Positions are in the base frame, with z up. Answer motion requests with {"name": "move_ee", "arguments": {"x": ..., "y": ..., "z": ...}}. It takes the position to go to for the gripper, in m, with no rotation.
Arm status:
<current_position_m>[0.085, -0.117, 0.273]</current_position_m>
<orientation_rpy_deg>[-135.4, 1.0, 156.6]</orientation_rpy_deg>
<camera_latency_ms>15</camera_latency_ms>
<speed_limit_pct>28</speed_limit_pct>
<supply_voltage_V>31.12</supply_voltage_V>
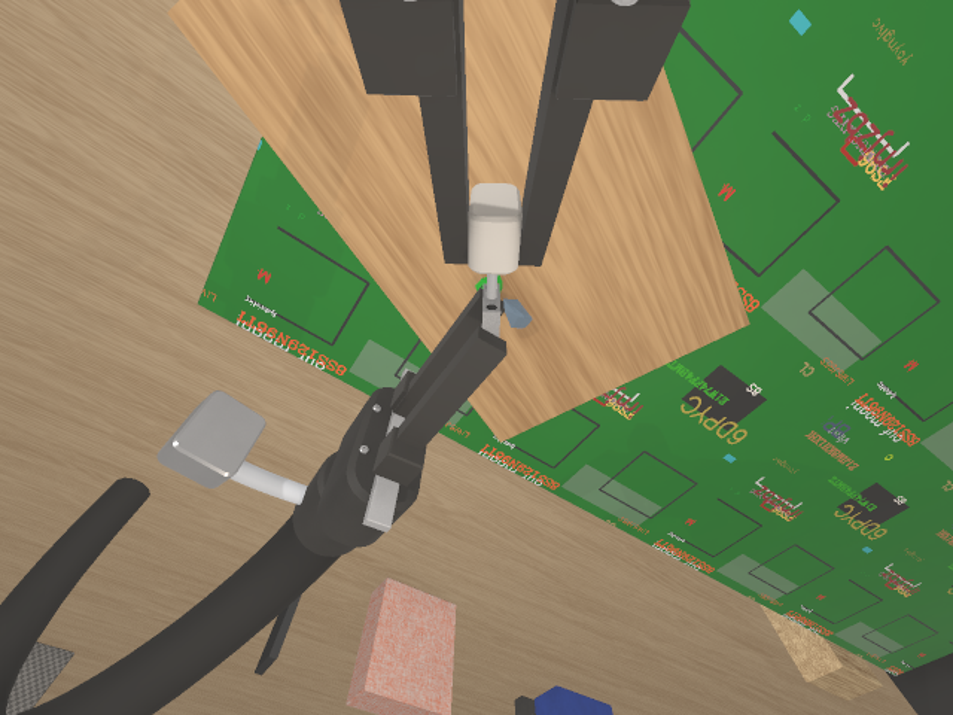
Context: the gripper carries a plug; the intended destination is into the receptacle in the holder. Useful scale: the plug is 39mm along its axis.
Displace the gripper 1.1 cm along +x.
{"name": "move_ee", "arguments": {"x": 0.096, "y": -0.117, "z": 0.273}}
